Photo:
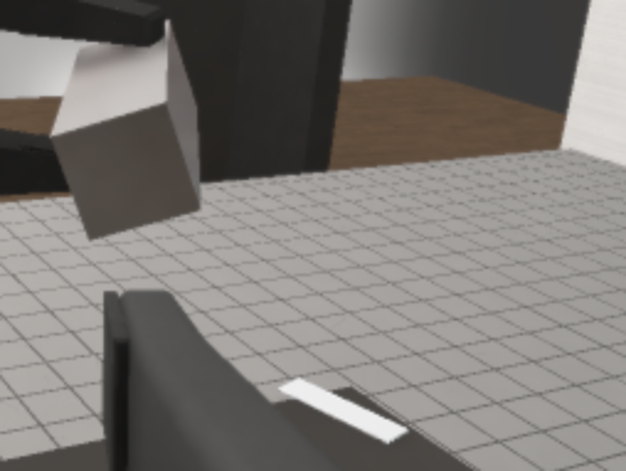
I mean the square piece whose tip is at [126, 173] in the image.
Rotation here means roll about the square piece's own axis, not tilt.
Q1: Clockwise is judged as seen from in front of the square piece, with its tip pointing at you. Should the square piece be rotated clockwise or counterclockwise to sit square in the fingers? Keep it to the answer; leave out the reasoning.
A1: clockwise
